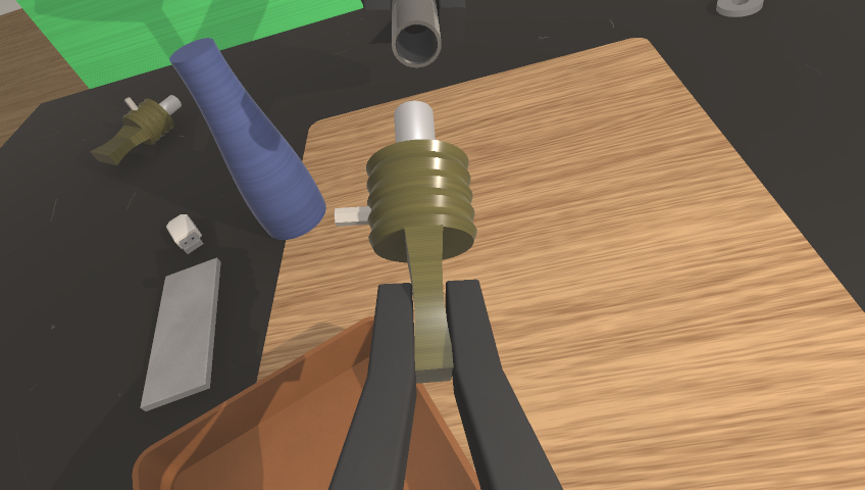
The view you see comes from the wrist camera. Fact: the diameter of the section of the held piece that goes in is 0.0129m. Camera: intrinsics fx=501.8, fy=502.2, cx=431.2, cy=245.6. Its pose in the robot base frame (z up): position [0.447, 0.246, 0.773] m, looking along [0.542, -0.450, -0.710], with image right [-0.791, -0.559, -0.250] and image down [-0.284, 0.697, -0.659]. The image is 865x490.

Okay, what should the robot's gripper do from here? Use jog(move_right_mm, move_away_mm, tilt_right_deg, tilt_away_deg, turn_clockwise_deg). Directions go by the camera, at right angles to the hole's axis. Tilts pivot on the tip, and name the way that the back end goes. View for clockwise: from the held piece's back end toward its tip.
jog(2.4, -11.1, -1, -19, 0)

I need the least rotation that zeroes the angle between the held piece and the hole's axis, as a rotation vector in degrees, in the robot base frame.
[15, 12, 3]

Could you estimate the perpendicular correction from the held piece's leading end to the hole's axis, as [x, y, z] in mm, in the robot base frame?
[-4.2, -2.5, 10.3]

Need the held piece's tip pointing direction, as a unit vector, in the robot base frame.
[0.52, -0.77, 0.38]

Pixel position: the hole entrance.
(416, 44)

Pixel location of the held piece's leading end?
(413, 112)

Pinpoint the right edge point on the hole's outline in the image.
(436, 43)

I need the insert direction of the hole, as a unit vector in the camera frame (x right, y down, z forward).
[-0.05, -0.76, 0.65]

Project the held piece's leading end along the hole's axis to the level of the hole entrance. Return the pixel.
(411, 74)

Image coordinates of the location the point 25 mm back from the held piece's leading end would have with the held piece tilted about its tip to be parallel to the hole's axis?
(415, 162)
